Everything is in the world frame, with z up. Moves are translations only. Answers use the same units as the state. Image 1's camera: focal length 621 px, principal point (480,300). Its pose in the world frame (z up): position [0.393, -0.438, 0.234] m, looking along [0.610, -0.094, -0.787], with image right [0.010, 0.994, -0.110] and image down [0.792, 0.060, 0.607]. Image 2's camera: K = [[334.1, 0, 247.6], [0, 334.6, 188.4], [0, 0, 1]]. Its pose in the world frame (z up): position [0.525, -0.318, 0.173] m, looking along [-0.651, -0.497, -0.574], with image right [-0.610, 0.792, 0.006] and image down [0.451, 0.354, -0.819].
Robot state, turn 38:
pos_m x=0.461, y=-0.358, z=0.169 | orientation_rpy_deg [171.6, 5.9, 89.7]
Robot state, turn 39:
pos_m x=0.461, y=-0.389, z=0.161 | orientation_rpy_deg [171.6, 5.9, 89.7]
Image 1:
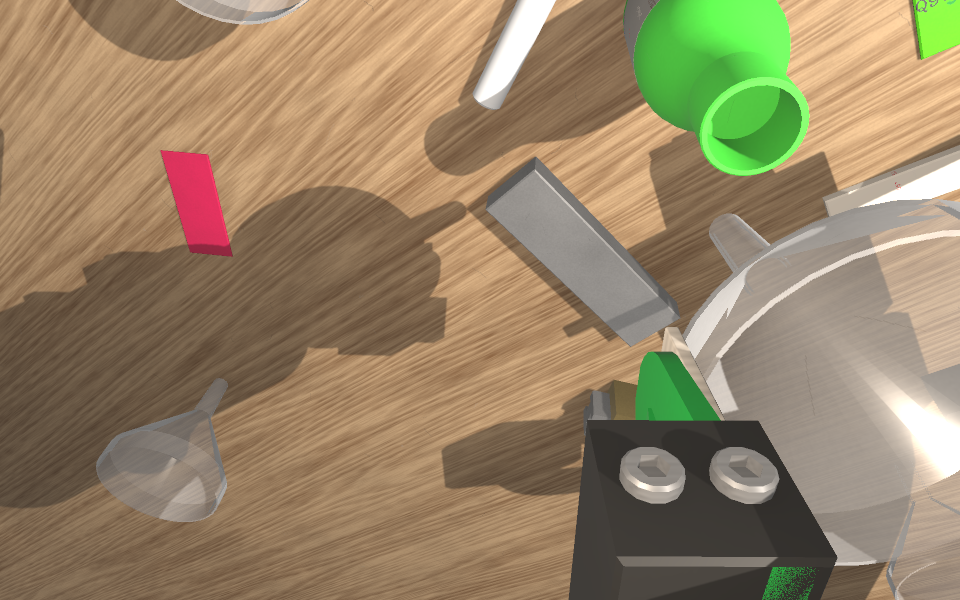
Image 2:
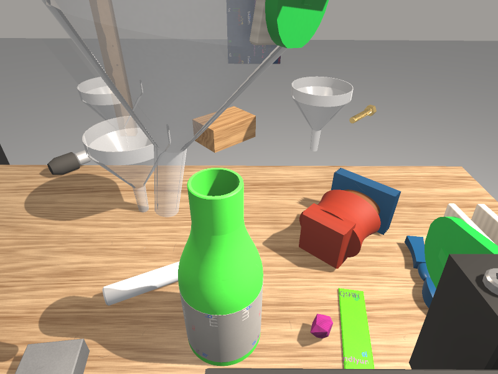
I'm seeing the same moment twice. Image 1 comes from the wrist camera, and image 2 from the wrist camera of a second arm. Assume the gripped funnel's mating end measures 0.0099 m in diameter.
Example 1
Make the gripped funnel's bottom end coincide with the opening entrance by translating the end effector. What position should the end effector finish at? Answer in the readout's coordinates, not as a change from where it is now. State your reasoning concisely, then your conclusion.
Now at x=0.461, y=-0.389, z=0.161
Move by x=-0.024, y=0.001, z=-0.001
x: 0.461 - 0.024 = 0.437
y: -0.389 + 0.001 = -0.388
z: 0.161 - 0.001 = 0.160
So: x=0.437, y=-0.388, z=0.160
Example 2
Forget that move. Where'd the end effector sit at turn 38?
x=0.461, y=-0.358, z=0.169
